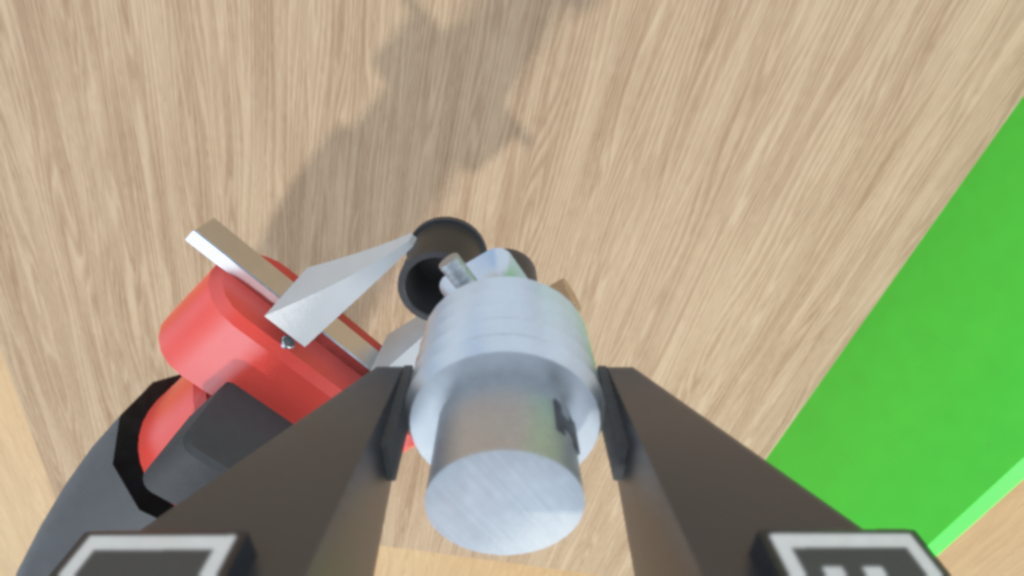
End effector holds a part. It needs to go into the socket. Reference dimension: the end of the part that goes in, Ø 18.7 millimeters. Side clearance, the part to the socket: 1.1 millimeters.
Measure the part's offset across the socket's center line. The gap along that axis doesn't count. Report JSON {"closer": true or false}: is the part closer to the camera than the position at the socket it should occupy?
{"closer": true}
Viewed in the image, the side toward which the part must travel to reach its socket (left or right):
Left
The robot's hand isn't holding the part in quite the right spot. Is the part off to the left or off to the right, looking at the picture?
It's off to the right.
